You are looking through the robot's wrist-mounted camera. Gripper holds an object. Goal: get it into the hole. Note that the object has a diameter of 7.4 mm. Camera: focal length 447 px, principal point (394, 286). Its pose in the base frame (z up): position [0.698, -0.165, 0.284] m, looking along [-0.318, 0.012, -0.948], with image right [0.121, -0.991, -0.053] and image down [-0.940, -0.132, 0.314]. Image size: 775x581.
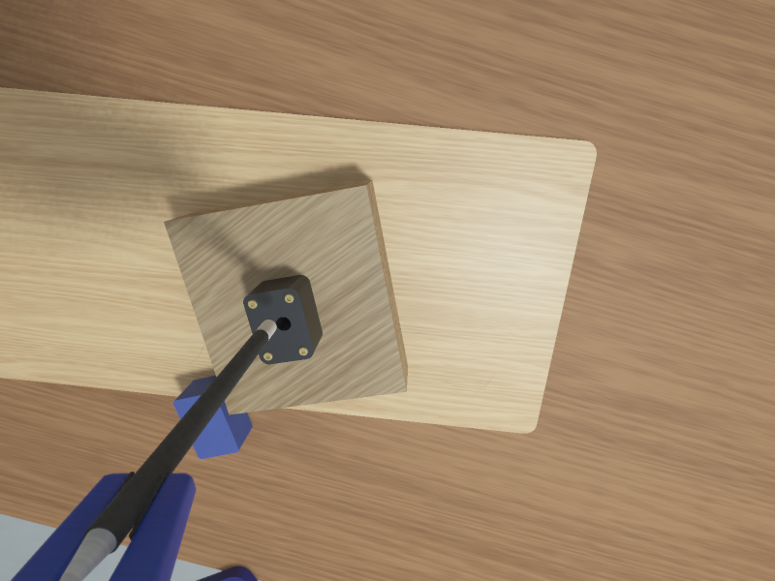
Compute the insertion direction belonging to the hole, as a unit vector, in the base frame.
[0.00, 0.00, -1.00]

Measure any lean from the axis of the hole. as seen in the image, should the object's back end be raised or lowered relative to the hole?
it should be lowered.

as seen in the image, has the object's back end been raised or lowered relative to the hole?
it's been raised.

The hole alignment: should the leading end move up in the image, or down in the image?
Down

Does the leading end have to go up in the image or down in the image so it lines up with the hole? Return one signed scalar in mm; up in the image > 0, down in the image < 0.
-9

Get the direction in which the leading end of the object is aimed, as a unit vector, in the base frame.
[-0.06, 0.05, -1.00]

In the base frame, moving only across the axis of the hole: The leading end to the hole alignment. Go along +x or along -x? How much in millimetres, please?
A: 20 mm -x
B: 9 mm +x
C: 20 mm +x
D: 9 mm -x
D

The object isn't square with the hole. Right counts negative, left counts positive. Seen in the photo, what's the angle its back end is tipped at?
-3°

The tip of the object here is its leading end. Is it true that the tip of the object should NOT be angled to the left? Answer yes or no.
yes

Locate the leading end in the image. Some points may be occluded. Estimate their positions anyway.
(269, 325)

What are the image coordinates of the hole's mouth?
(283, 323)

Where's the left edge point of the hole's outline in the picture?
(276, 323)

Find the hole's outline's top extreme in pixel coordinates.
(282, 316)

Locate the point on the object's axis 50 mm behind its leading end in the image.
(235, 370)

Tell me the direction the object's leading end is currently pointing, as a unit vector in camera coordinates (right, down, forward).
[0.00, -0.26, 0.97]
